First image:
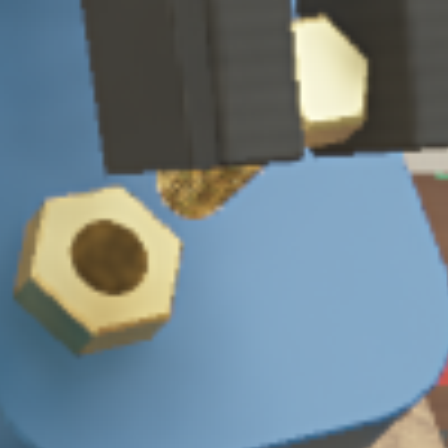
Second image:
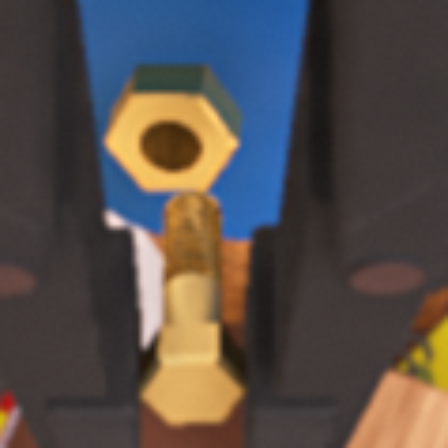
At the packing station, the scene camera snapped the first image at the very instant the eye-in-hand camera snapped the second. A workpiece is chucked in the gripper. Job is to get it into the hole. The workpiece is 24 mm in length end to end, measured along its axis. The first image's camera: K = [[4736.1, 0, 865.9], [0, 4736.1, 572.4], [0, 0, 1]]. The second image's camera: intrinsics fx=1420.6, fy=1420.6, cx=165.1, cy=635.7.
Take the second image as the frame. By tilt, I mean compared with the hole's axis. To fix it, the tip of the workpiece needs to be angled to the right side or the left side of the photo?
It needs to be angled to the right side.
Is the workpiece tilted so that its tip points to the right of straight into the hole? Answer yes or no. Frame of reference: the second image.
no
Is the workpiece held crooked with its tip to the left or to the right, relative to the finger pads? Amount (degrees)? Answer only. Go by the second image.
0°
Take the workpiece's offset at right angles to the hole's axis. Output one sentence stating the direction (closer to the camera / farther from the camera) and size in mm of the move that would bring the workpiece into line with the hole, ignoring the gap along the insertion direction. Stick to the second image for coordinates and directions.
Move it 1.8 mm farther from the camera.
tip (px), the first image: (187, 188)
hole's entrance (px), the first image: (109, 257)
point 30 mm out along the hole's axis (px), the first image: (230, 116)
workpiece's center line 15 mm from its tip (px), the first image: (268, 115)
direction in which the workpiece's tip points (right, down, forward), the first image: [-0.54, 0.33, 0.77]
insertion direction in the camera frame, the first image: [-0.45, 0.32, 0.83]
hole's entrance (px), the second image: (170, 147)
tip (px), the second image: (192, 212)
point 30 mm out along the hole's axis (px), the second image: (132, 358)
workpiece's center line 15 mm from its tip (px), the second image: (192, 322)
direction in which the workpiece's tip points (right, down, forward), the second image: [0.01, -0.86, 0.51]
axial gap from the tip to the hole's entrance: 11.0 mm
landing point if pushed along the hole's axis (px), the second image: (204, 139)
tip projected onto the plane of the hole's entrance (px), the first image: (144, 238)
